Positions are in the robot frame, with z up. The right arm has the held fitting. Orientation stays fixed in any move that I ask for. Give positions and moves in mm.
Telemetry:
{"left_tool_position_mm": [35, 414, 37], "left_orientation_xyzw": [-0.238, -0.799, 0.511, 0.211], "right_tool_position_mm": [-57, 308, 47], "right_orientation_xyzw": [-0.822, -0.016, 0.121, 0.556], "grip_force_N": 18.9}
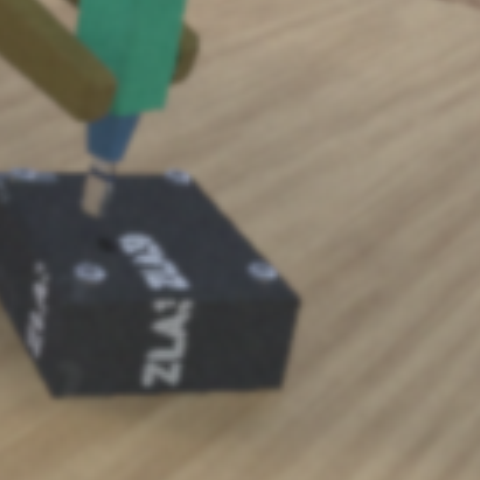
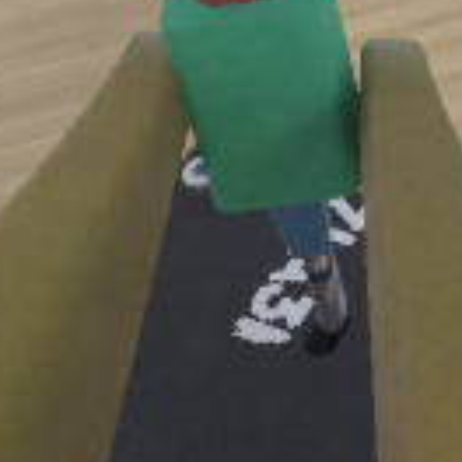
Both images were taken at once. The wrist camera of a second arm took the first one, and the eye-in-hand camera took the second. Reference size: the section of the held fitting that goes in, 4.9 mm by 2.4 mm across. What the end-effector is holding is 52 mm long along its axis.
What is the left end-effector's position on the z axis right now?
37 mm

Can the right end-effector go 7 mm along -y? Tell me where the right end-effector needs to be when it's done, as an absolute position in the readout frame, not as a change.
[-57, 301, 47]

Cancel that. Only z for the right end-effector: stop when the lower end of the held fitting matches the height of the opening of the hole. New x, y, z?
[-57, 308, 42]
